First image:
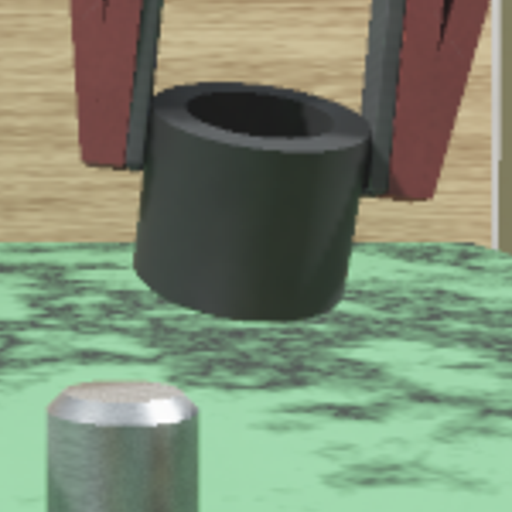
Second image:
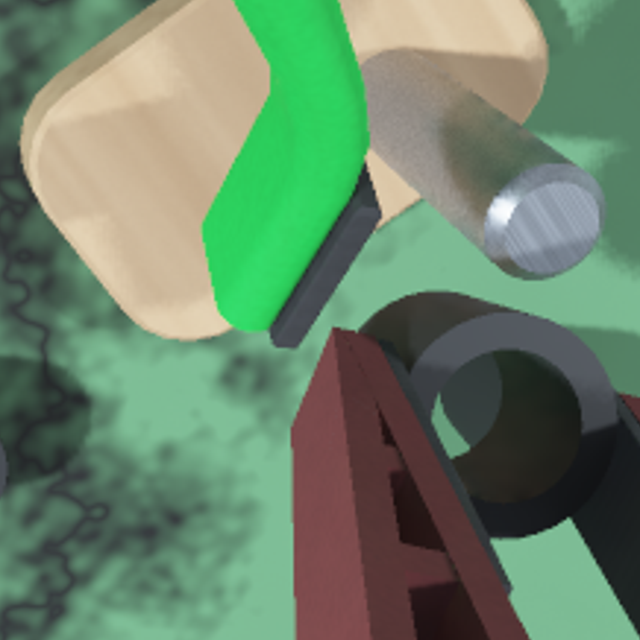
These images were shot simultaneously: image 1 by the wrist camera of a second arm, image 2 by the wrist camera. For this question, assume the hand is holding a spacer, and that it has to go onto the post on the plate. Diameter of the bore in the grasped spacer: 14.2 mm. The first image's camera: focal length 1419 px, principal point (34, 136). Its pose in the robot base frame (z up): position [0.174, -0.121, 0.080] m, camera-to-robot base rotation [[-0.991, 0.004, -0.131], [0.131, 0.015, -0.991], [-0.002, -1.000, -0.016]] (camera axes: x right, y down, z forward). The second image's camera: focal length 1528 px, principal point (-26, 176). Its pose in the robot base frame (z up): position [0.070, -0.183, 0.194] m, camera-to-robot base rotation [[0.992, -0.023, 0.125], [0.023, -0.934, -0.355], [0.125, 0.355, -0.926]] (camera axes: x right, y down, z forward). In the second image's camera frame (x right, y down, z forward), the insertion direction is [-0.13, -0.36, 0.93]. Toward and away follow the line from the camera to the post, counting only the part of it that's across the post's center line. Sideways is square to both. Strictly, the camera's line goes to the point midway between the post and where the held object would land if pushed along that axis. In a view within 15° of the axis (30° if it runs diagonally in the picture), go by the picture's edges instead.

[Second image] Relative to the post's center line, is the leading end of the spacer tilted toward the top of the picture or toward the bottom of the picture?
Down
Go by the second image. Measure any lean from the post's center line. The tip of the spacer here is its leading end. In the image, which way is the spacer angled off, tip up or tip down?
Tip down
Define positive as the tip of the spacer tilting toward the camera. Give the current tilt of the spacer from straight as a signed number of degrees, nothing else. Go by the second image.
-14.5
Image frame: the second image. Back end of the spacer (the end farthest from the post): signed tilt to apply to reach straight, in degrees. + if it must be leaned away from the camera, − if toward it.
14.5°
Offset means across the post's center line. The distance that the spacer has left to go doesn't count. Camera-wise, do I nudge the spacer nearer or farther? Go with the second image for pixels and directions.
farther
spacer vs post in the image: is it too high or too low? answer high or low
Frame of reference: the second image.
low
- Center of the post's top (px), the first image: (122, 391)
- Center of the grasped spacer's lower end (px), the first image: (237, 276)
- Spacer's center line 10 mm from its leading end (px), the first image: (250, 182)
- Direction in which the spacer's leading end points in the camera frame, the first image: [-0.08, 0.94, 0.32]
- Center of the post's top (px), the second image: (552, 228)
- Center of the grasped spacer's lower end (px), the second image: (434, 392)
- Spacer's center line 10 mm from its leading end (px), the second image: (475, 411)
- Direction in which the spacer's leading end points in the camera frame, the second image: [-0.09, -0.04, 1.00]
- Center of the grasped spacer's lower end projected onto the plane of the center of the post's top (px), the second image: (403, 354)
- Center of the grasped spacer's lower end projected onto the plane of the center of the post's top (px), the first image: (237, 359)
